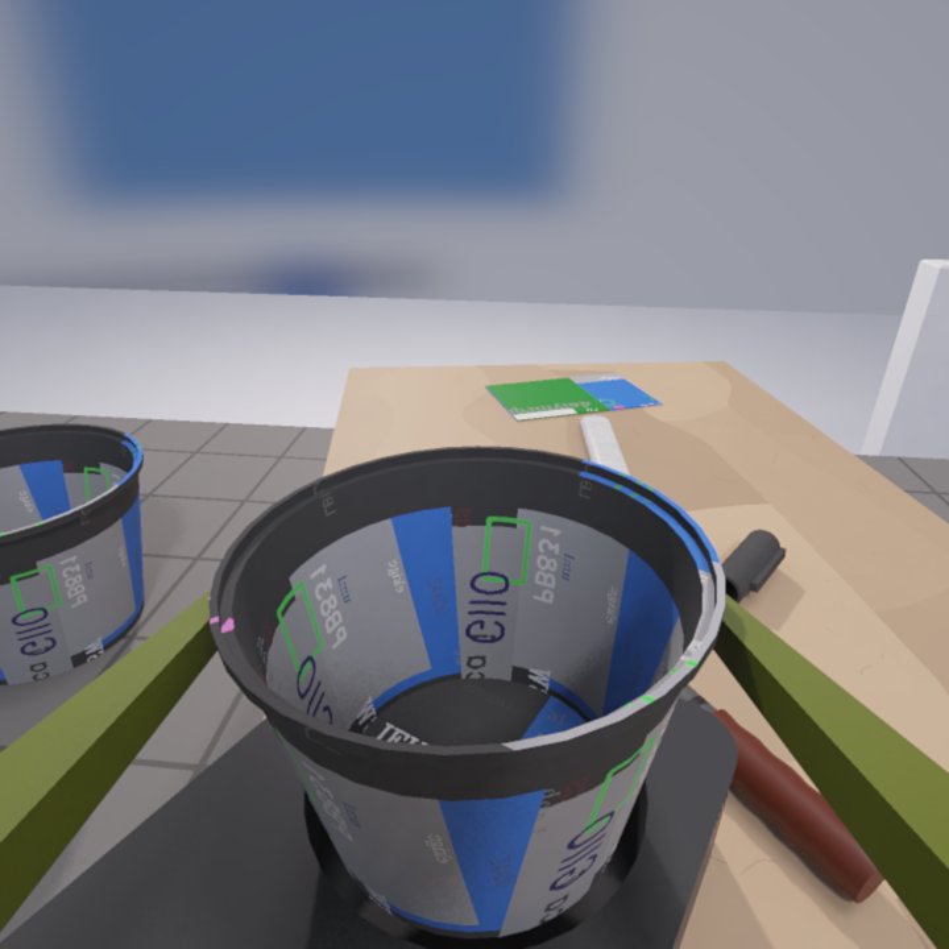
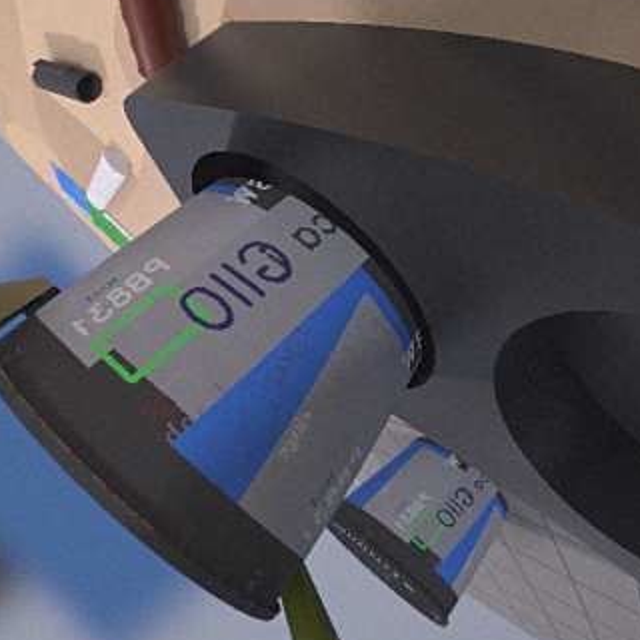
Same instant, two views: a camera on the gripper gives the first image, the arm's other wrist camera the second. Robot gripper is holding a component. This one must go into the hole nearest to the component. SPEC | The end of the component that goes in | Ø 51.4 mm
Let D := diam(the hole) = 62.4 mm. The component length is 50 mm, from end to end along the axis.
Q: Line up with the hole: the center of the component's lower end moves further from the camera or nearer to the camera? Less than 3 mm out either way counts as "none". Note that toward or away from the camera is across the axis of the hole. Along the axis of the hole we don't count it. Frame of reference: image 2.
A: Further
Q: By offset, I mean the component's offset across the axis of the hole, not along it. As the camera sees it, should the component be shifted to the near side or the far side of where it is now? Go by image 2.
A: the far side
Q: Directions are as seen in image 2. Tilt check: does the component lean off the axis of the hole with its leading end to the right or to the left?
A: Left
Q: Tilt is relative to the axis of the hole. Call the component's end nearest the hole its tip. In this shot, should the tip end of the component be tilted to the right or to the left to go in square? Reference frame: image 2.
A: It should be tilted to the right.
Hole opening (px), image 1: (475, 768)
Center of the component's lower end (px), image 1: (476, 783)
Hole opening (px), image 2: (304, 278)
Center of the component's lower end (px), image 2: (309, 281)
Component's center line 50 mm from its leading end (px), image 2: (127, 480)
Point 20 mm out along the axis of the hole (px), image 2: (235, 350)
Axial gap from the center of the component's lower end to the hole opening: 1 mm
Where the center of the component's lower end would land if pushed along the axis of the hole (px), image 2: (313, 277)
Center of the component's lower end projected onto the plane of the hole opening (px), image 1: (476, 787)
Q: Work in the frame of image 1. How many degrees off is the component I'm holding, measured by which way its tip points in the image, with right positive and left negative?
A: 2°
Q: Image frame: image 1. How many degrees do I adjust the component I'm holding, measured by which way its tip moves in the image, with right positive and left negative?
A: -2°
